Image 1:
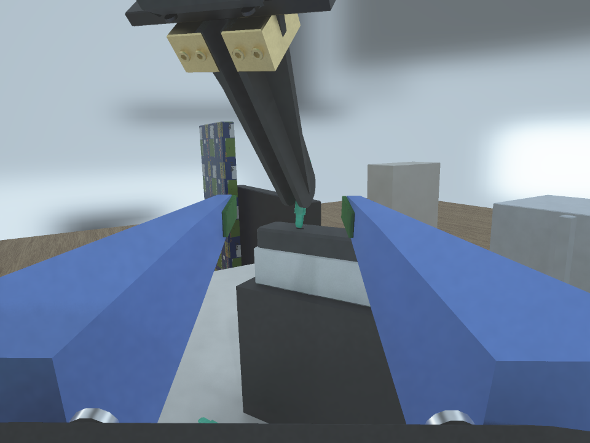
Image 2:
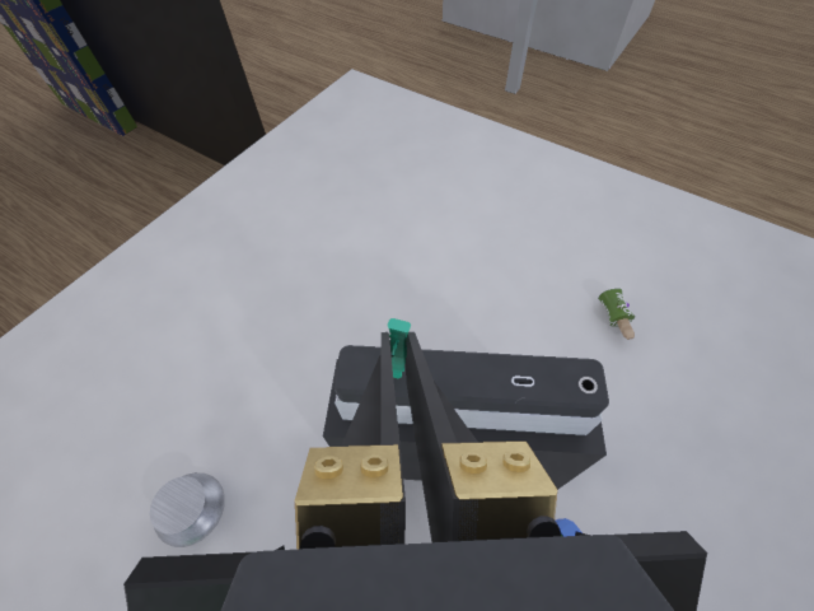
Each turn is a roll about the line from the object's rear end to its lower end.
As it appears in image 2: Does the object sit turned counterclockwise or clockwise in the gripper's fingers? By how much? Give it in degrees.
Clockwise, 17°
